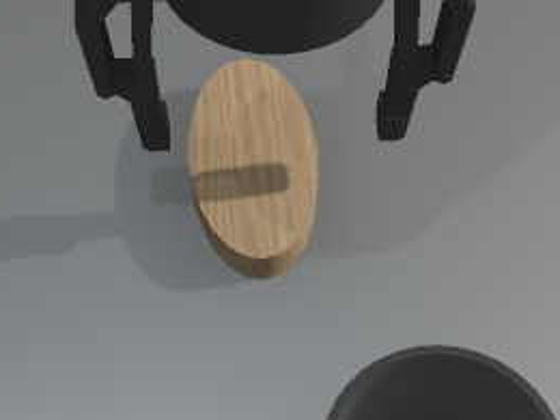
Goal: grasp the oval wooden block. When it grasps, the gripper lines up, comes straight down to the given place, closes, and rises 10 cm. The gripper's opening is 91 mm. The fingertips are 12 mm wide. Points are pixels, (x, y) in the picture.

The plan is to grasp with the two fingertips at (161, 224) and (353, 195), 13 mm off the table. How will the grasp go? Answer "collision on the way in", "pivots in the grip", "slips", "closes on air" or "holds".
holds
